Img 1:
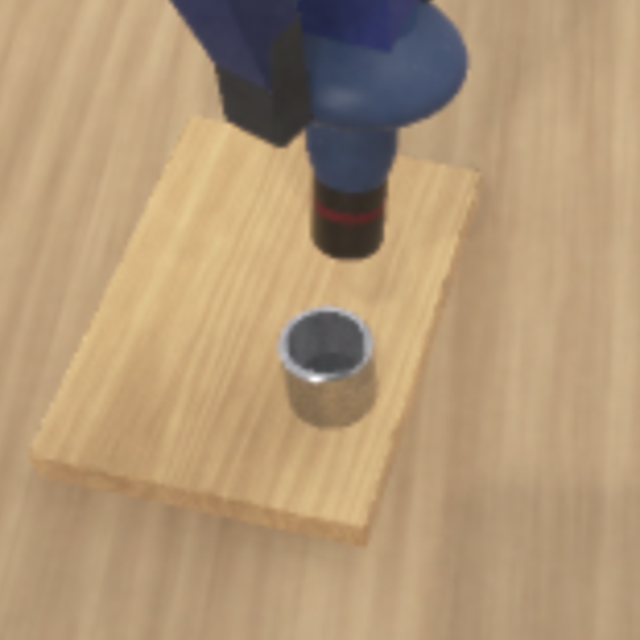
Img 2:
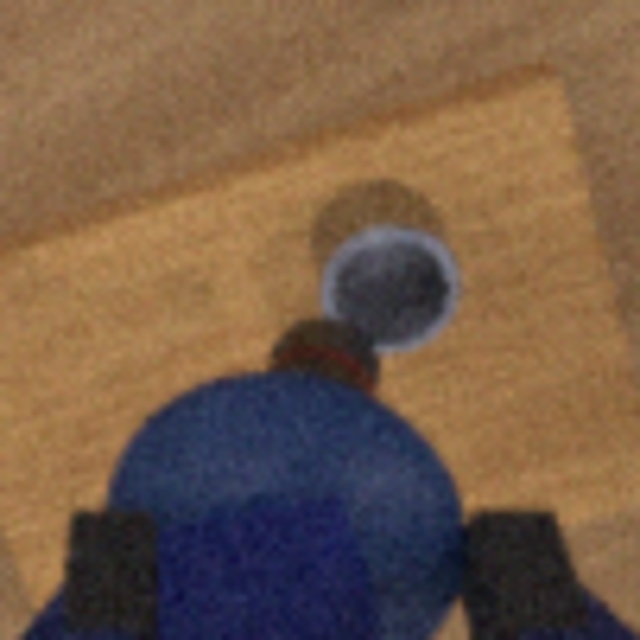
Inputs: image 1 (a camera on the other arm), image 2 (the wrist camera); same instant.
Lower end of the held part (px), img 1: [347, 238]
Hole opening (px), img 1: [325, 341]
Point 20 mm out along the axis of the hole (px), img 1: [314, 268]
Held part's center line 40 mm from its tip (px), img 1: [357, 25]
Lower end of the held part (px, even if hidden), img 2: [325, 365]
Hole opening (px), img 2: [391, 293]
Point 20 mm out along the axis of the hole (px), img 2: [411, 370]
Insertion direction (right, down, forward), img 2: [0.00, -0.46, 0.89]
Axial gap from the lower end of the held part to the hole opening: 18.6 mm
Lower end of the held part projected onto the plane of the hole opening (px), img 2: [313, 294]
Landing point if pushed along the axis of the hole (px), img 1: [354, 307]
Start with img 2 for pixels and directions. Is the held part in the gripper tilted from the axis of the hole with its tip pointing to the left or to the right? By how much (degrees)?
Right, 10 deg
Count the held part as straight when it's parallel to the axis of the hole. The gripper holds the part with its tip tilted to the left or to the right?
The tip is tilted to the right.
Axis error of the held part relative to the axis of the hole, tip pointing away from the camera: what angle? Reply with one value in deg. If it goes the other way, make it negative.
3
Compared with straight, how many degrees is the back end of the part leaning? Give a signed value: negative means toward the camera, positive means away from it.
-3°
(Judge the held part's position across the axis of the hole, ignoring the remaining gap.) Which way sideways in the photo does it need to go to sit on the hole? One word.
right
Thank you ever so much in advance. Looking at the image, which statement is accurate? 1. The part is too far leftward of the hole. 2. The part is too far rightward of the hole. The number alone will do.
1
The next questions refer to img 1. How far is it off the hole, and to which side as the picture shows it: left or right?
6.2 mm to the right
